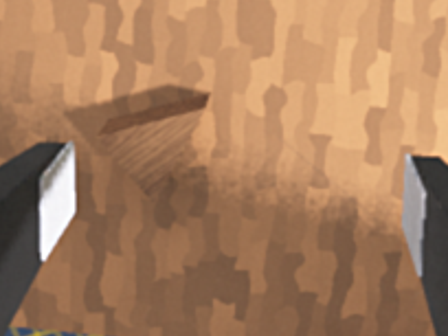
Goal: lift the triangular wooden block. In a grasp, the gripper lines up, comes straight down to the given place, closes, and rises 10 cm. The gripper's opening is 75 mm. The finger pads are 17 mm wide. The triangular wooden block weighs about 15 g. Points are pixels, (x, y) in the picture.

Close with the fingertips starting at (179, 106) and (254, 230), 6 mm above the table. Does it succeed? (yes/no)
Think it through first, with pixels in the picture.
Way in: a finger hits the triangular wooden block at (158, 125).
Answer: no
